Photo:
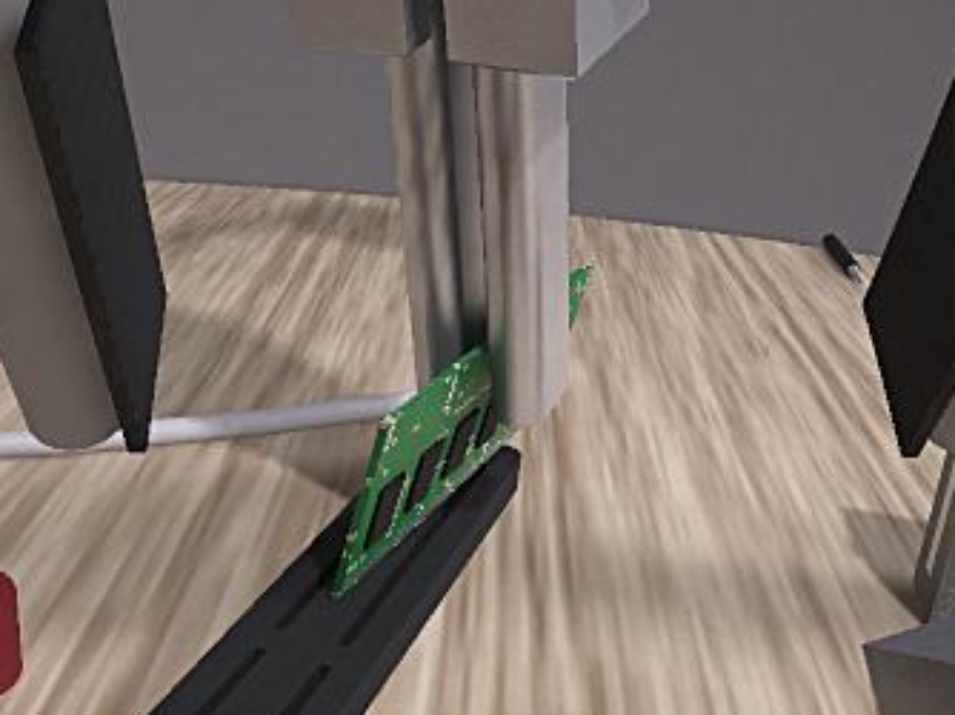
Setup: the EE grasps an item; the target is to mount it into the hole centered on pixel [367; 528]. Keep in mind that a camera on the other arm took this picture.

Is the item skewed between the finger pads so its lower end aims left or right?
Left
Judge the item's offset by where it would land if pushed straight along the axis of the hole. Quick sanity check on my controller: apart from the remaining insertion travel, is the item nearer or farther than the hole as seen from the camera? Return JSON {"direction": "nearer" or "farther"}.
{"direction": "farther"}
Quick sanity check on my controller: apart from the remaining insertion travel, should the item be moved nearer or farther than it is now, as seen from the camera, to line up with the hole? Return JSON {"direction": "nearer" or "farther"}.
{"direction": "nearer"}
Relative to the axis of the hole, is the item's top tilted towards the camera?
Yes
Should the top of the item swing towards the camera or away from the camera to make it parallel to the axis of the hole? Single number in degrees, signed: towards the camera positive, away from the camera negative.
-14
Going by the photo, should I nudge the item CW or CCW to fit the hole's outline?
Nudge it 10° CCW.
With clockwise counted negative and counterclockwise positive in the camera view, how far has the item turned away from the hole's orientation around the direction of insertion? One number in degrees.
-10°
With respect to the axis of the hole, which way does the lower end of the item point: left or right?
Left
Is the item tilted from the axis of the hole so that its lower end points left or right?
Left
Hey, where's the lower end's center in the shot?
(449, 490)
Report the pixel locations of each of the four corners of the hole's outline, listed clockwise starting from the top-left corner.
(426, 454), (436, 456), (287, 626), (275, 623)
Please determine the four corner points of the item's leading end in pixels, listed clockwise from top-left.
(337, 589), (531, 409), (537, 412), (344, 593)
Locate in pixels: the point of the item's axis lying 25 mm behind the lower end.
(482, 391)
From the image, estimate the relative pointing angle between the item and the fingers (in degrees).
18°
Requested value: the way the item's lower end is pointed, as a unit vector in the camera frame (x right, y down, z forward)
[-0.21, 0.72, 0.66]
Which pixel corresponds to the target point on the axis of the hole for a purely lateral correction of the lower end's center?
(369, 501)
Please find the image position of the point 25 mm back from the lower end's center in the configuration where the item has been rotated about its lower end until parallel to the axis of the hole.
(460, 374)
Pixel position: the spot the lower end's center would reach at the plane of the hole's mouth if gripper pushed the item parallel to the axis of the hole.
(446, 517)
